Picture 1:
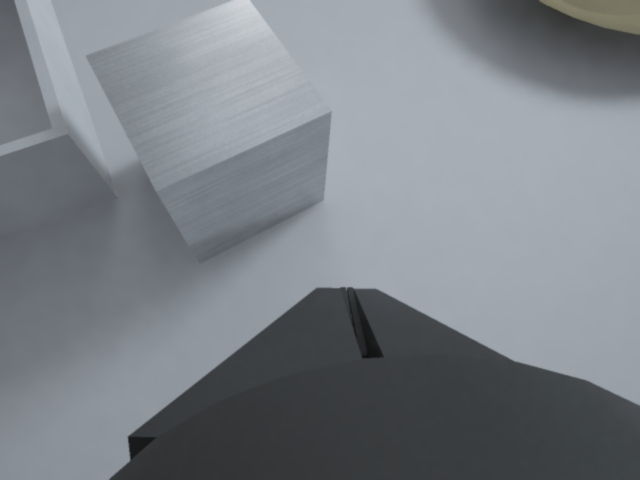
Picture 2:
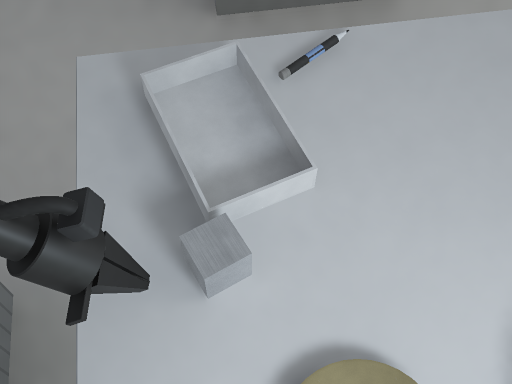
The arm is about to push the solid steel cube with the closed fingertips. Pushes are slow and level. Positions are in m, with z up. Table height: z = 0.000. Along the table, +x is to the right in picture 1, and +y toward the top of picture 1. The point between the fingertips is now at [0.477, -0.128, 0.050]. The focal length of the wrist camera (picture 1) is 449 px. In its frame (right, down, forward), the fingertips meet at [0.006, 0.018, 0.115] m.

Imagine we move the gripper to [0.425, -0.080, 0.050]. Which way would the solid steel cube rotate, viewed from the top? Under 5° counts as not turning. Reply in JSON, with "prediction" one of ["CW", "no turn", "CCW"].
{"prediction": "CW"}

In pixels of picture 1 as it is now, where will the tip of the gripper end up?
[164, 150]
